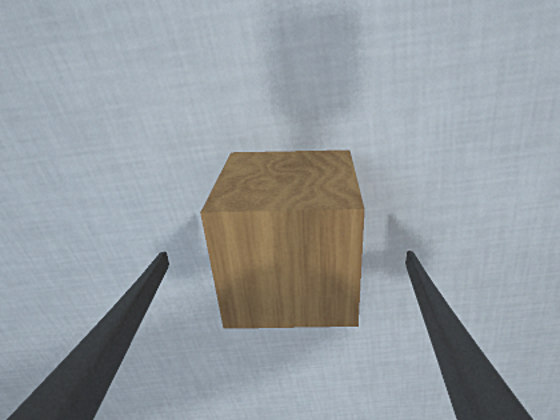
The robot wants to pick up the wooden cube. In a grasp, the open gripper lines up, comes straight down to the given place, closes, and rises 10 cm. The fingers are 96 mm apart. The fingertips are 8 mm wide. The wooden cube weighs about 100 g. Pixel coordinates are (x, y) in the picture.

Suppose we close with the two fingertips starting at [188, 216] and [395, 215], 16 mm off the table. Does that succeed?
Yes.
